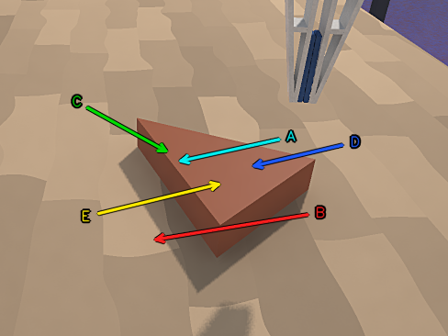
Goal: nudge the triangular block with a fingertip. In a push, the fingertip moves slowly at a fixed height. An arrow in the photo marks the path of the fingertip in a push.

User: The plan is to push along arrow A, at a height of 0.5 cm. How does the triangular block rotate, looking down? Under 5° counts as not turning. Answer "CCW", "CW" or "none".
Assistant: CCW
